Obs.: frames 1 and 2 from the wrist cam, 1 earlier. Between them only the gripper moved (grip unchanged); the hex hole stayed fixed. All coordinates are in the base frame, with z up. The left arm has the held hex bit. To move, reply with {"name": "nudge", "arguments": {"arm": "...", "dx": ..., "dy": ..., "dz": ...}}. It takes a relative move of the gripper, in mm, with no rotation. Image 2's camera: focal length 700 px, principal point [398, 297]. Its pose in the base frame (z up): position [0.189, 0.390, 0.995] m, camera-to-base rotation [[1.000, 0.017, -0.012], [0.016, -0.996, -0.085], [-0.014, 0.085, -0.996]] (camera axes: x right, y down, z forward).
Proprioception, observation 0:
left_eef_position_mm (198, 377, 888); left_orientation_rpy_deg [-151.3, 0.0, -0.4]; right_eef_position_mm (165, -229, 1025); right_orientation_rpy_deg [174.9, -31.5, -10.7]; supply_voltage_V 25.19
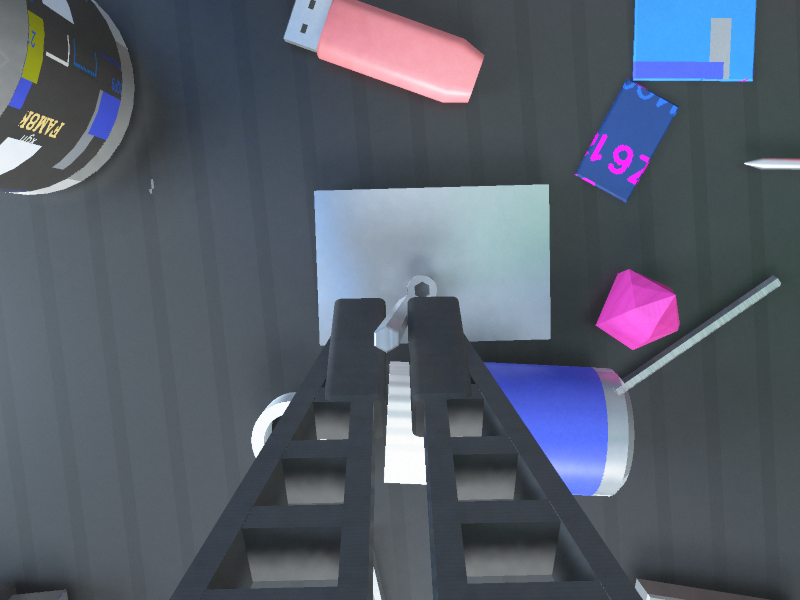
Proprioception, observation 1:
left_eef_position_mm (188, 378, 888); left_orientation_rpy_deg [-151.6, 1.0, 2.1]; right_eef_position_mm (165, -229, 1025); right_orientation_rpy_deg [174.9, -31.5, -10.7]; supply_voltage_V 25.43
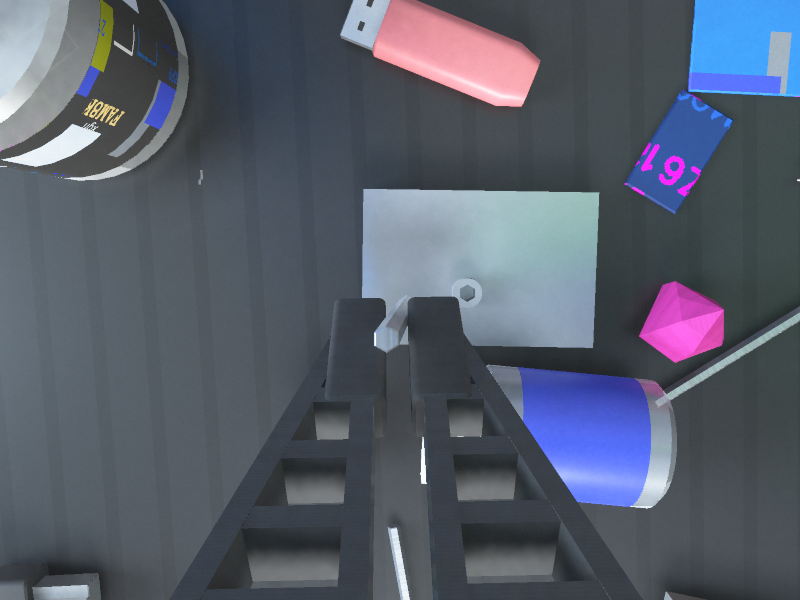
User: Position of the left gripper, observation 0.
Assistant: (198, 377, 888)

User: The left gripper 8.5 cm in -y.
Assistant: {"name": "nudge", "arguments": {"arm": "left", "dx": 0, "dy": -85, "dz": 0}}
